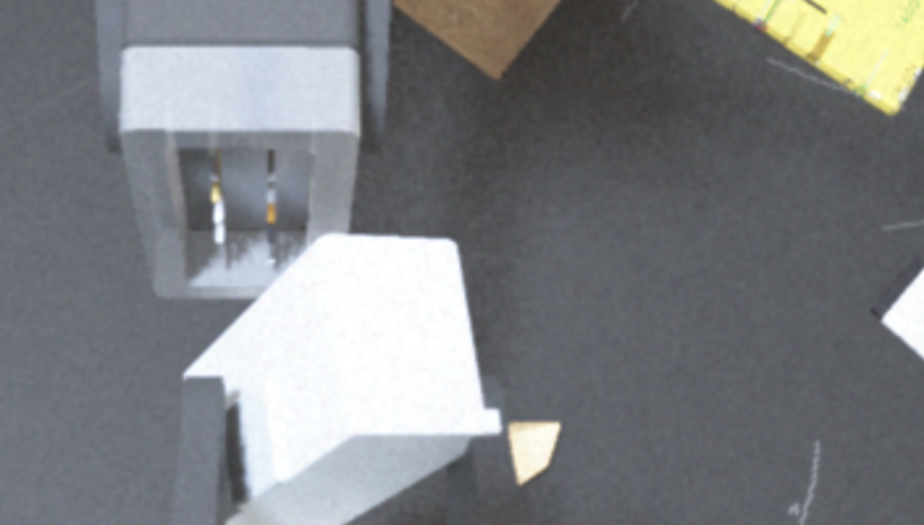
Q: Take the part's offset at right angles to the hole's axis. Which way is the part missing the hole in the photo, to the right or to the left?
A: It's missing it to the right.
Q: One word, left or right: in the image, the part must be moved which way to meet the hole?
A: left
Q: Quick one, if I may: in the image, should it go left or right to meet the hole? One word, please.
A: left
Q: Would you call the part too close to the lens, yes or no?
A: Yes
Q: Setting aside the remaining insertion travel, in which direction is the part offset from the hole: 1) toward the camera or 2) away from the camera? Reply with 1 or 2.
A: 1
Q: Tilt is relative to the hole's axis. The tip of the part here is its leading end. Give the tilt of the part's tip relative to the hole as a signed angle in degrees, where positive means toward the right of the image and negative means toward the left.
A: -8°
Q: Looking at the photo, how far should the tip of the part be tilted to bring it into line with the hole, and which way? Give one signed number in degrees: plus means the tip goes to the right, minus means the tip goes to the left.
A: 8°
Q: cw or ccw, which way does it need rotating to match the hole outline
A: ccw
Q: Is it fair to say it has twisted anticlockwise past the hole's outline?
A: No
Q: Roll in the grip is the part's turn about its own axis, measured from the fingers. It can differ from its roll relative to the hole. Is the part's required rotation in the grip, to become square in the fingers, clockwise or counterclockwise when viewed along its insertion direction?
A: Counterclockwise
